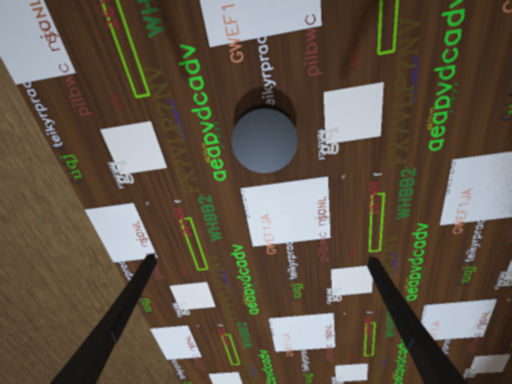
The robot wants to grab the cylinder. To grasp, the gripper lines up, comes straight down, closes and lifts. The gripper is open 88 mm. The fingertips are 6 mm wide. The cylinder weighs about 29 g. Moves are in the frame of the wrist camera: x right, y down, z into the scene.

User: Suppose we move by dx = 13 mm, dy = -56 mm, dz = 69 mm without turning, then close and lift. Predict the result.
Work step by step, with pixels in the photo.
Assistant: Open fingertips: (213, 150) and (343, 151)
Their height above the table: 24 mm
Way in: clear.
Between the pads: nothing. They close 3 mm short of it.
Answer: The fingers miss it, and close on air.

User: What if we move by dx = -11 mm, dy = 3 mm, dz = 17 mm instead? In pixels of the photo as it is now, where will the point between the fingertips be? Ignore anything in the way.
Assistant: (237, 255)

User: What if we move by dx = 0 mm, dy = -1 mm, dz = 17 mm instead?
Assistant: (260, 248)

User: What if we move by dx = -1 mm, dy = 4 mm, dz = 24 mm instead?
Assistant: (257, 255)

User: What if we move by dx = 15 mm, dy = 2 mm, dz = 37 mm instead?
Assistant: (286, 246)

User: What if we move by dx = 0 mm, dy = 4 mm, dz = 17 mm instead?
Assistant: (261, 259)

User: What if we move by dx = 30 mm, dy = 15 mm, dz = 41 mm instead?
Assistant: (311, 267)

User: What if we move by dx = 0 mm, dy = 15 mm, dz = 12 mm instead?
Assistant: (260, 286)

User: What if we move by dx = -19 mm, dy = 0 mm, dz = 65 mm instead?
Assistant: (230, 234)
